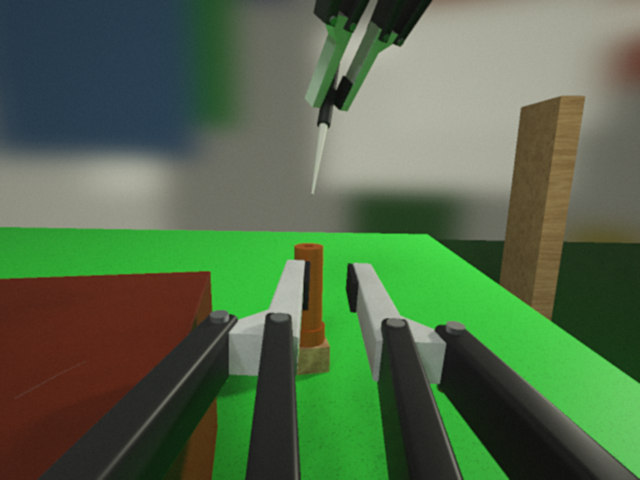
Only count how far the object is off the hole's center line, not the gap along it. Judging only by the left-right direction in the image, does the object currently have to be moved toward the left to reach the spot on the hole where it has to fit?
Yes
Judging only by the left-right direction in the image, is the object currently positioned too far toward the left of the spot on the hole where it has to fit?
No
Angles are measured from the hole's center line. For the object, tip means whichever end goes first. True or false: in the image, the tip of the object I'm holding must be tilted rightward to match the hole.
True
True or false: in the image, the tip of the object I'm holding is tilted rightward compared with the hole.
False
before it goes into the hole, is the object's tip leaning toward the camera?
yes
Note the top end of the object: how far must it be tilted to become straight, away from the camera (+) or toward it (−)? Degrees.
-33°
